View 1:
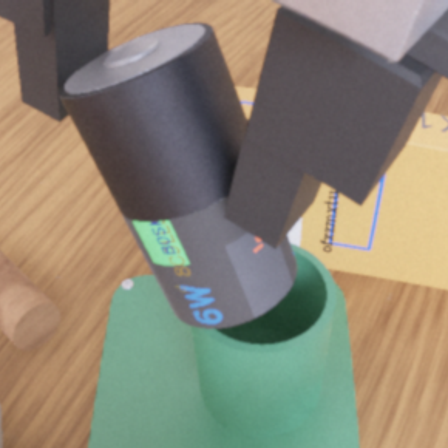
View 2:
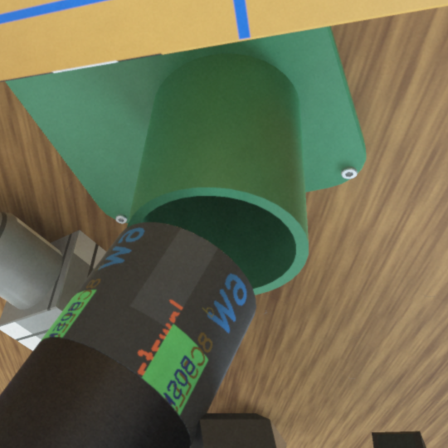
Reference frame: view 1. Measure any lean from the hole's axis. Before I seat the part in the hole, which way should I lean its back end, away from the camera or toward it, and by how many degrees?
Toward the camera, by 10.8 degrees.
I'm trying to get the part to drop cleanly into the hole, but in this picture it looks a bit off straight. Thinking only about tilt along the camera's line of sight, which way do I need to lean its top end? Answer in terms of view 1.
Toward the camera
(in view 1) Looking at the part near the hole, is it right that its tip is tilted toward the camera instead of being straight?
Yes
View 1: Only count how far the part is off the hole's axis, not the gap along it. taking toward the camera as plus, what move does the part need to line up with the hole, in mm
-2 mm
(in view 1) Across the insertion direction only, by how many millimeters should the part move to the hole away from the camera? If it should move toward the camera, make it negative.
+2 mm
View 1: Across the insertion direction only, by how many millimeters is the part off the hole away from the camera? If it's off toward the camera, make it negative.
-2 mm
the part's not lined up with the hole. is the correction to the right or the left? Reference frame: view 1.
to the right
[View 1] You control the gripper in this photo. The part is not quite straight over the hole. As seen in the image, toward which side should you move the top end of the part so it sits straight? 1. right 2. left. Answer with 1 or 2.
1
